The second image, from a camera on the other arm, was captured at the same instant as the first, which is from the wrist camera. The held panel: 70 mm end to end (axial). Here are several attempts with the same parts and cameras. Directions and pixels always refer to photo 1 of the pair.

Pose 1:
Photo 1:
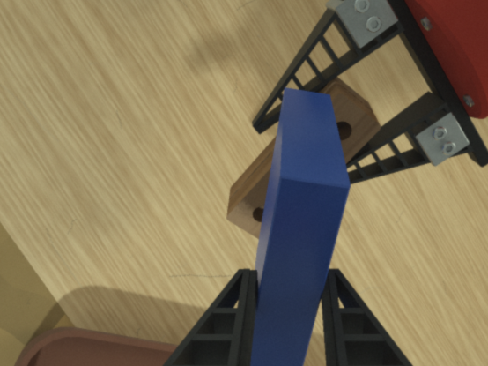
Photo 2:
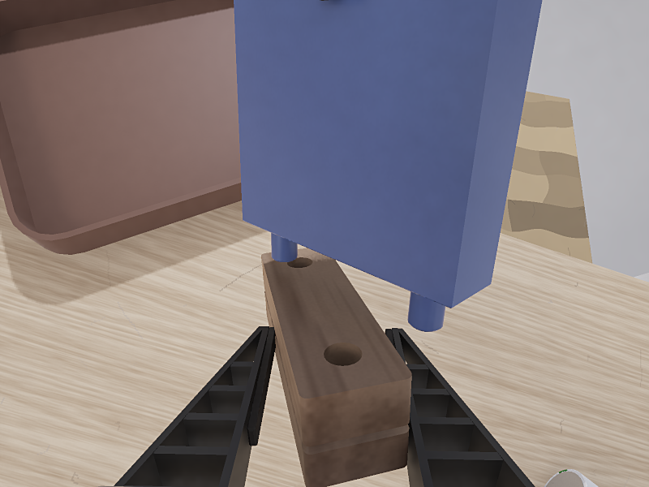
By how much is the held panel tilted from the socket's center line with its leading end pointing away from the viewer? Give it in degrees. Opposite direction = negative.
+3

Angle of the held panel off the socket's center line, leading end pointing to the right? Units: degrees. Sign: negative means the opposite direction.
+3

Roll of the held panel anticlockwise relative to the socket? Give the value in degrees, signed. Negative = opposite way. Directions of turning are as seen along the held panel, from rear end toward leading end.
+30

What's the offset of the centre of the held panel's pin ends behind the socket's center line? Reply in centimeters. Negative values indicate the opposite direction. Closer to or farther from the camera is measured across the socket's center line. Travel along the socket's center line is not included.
-0.6

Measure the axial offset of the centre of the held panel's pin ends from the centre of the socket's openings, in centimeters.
0.4

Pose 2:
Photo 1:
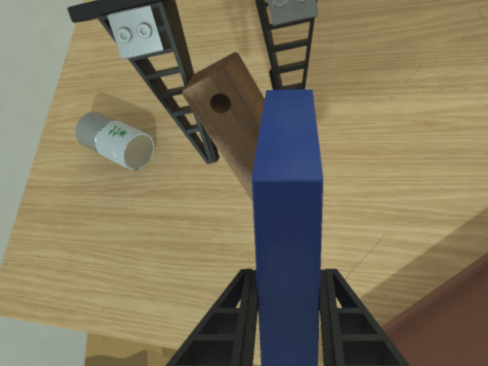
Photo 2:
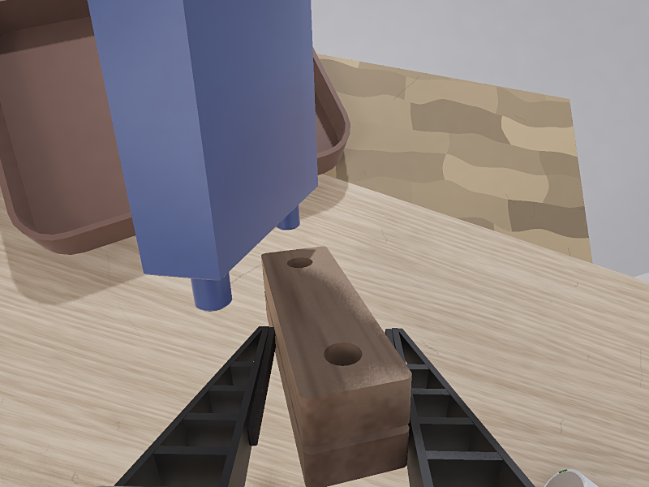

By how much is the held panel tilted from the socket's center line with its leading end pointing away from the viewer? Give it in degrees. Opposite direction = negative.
0

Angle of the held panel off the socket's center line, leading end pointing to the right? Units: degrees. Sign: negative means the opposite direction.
0

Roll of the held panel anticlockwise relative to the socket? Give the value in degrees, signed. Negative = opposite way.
-27

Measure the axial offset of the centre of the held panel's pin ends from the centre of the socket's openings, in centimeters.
1.0
